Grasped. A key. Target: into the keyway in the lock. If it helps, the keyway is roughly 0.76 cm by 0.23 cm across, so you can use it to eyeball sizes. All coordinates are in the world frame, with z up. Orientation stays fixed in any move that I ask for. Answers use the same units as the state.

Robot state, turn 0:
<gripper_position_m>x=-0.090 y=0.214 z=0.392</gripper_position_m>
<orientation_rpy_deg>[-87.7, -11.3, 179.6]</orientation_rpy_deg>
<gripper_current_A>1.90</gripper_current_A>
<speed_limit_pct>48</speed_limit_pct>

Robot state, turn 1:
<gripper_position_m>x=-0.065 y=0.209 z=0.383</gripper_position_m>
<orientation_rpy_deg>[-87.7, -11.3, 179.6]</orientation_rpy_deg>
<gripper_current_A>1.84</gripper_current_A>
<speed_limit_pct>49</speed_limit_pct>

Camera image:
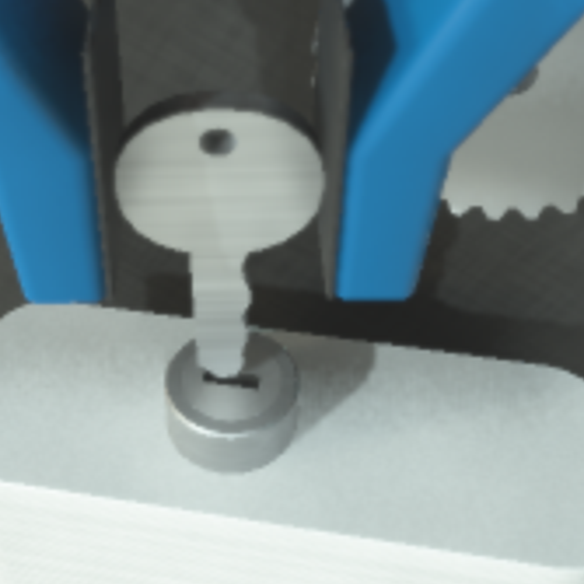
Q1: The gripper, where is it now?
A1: x=-0.065 y=0.209 z=0.383
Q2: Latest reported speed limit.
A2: 49%
